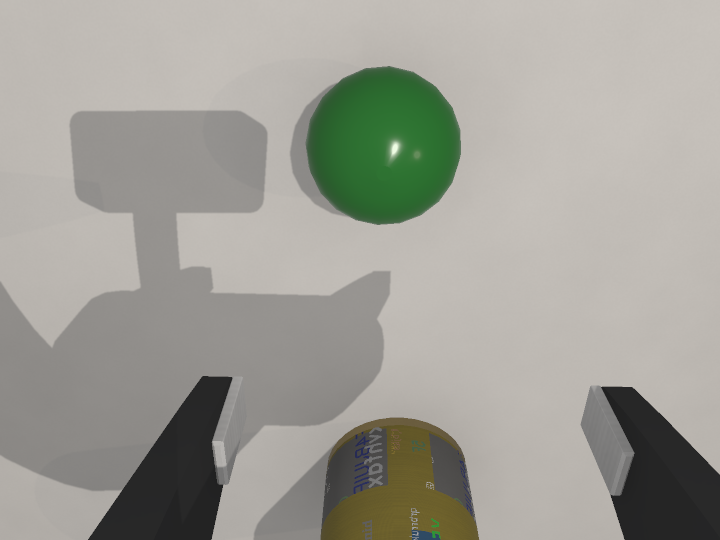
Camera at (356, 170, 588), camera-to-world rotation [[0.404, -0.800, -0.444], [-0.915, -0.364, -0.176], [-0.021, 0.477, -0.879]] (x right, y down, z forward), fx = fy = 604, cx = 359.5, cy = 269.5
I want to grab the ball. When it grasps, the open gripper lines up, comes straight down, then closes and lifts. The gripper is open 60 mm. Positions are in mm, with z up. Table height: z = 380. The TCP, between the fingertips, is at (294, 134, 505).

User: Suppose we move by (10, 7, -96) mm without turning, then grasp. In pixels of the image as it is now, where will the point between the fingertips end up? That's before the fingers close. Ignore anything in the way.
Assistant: (389, 159)

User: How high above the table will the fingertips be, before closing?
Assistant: 29 mm

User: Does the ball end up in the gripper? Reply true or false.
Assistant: true
